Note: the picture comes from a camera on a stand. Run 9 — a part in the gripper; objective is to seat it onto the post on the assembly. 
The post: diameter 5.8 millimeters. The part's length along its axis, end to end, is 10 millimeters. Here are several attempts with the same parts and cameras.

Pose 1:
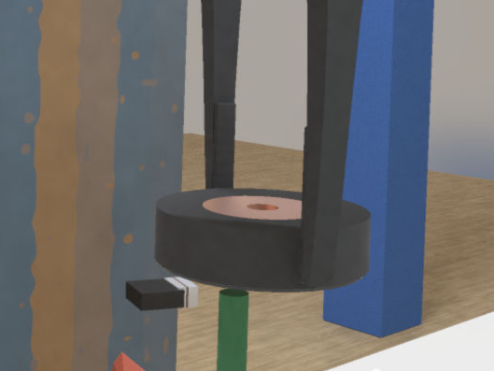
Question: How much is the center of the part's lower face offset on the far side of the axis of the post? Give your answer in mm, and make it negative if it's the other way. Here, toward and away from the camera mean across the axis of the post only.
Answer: -10.8

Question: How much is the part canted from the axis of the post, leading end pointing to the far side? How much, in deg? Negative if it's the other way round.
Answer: 0
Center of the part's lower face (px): [260, 264]
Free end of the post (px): [234, 292]
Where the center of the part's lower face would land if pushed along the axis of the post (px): [258, 310]
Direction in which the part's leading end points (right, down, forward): [-0.03, 1.00, 0.03]
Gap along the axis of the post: 8.5 mm

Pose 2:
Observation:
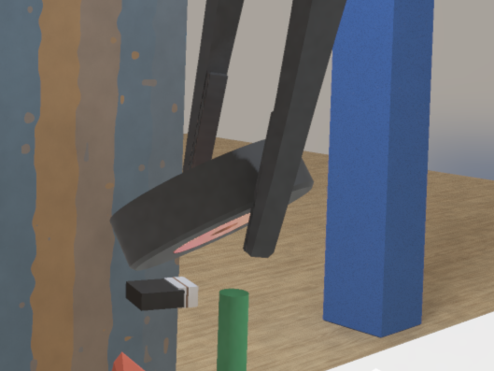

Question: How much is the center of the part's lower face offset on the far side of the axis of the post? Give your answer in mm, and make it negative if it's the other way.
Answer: -2.0

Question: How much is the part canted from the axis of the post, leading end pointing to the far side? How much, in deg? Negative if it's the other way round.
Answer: -17
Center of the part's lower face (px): [224, 229]
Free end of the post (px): [234, 292]
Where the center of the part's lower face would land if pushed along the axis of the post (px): [222, 294]
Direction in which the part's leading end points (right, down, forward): [0.41, 0.87, -0.27]
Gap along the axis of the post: 12.7 mm

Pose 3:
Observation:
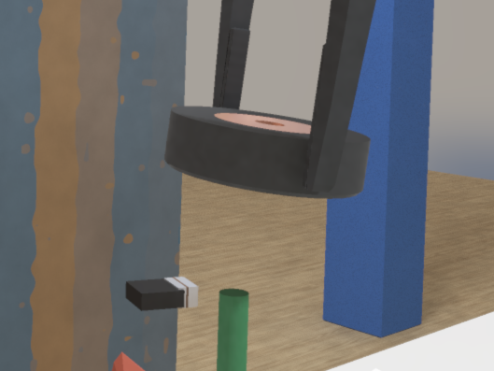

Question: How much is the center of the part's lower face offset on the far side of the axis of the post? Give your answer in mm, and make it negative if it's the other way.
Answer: 2.5
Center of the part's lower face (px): [261, 176]
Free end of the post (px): [234, 292]
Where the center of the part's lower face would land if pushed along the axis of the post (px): [258, 290]
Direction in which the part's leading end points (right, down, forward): [-0.14, 0.99, 0.04]
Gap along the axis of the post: 22.6 mm

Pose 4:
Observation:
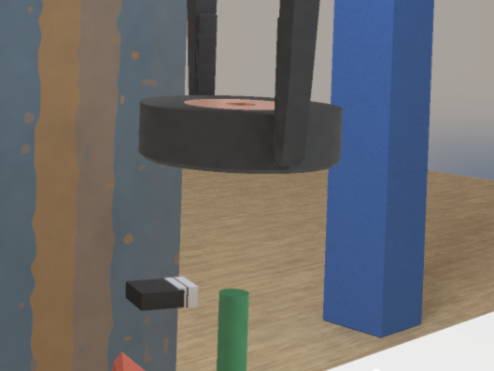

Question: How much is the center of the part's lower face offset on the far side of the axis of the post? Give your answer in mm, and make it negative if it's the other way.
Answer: 0.0

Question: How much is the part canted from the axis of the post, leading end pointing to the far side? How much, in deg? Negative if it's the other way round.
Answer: 0
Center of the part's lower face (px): [238, 158]
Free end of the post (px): [234, 292]
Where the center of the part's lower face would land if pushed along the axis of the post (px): [234, 292]
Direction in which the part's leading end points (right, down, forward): [-0.03, 1.00, 0.03]
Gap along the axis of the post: 26.3 mm

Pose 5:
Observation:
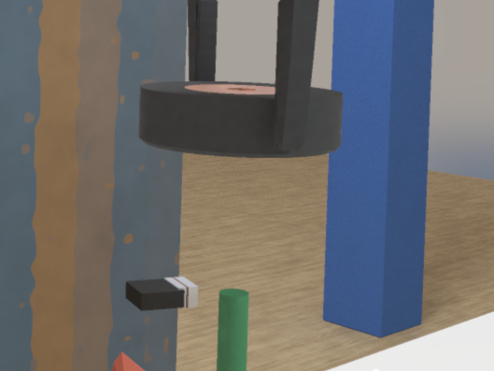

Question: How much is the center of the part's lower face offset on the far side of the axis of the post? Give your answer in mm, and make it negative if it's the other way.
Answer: 0.0

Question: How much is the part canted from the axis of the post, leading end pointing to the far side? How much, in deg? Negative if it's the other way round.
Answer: 0
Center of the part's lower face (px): [238, 143]
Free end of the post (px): [234, 292]
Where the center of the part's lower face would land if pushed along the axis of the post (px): [233, 292]
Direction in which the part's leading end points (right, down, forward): [-0.03, 1.00, 0.04]
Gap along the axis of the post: 29.1 mm

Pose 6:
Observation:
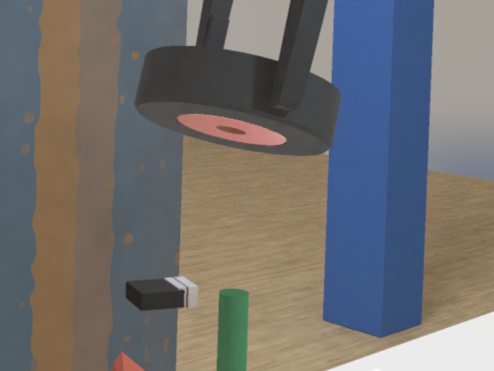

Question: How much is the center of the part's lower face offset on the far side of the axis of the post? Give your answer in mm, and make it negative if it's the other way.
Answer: -0.4

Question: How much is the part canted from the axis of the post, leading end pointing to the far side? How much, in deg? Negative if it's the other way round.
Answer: -18
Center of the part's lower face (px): [231, 130]
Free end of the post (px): [234, 292]
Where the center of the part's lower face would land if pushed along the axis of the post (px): [225, 292]
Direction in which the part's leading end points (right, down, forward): [-0.22, 0.94, -0.25]
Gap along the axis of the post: 31.7 mm

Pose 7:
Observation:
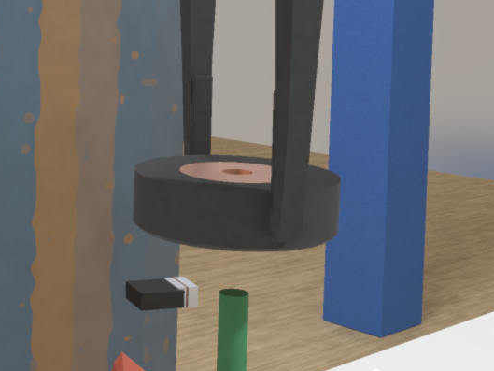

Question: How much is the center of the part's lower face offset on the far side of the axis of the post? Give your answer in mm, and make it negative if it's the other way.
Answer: -3.6

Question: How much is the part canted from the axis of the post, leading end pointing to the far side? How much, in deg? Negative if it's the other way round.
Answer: 1
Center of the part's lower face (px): [234, 226]
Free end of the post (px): [234, 292]
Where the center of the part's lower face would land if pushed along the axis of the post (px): [232, 297]
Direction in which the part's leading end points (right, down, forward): [-0.04, 1.00, 0.05]
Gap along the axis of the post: 13.7 mm

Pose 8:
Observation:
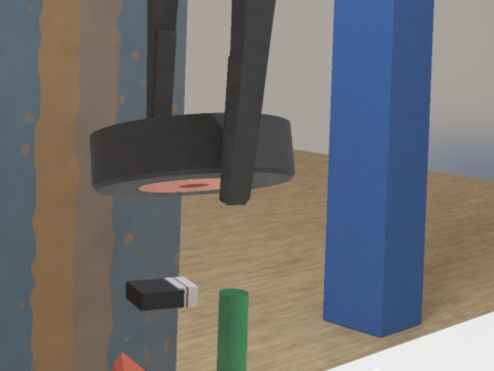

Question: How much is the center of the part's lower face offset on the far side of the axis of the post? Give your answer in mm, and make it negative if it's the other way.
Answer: -2.9

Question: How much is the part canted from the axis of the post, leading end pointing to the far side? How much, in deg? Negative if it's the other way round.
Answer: -16
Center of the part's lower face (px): [193, 185]
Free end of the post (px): [234, 292]
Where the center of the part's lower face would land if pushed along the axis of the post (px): [190, 294]
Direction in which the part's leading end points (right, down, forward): [0.06, 0.97, -0.25]
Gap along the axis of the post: 21.0 mm
